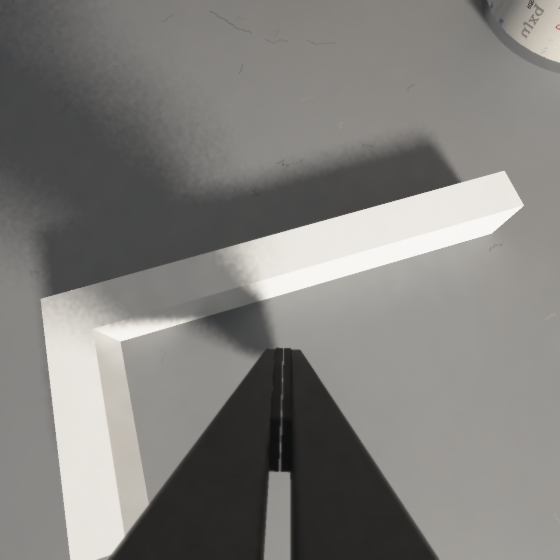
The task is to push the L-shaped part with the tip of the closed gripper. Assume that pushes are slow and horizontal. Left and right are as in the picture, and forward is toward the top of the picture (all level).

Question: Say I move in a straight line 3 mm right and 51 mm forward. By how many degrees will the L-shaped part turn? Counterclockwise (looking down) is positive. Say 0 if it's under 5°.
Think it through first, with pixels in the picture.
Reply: The push goes from (282, 367) to (290, 225).
In the picture, it goes mostly up.
The center of mass is at (243, 305).
The push's line passes right of the center of mass.
Pushing up, right of the center of mass, turns it counterclockwise.
Answer: 9

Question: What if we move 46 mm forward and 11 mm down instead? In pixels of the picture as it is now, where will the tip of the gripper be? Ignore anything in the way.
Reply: (282, 249)

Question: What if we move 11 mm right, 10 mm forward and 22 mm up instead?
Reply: (323, 324)

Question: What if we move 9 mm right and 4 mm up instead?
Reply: (311, 366)

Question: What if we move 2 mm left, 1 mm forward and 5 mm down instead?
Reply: (275, 366)
